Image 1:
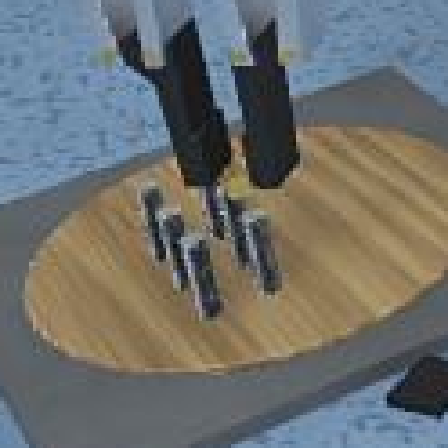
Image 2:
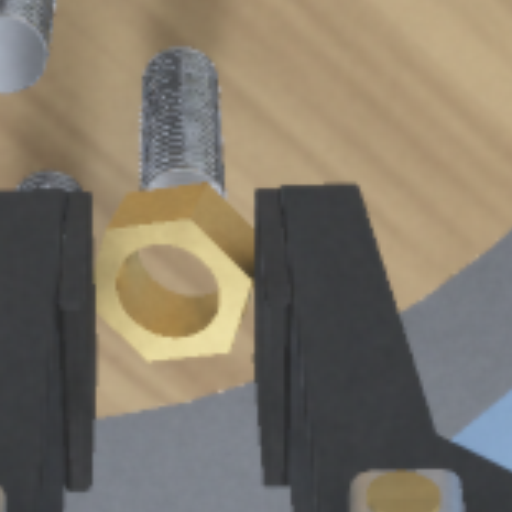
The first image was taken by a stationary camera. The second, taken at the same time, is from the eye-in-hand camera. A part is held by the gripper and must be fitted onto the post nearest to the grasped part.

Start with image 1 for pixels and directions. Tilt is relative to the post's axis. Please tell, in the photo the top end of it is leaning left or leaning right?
left
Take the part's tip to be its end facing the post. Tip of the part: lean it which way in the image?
Left
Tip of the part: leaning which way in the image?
Right
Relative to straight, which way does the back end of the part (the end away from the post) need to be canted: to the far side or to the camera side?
Camera side
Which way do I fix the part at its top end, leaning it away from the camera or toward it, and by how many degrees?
Toward the camera, 8°
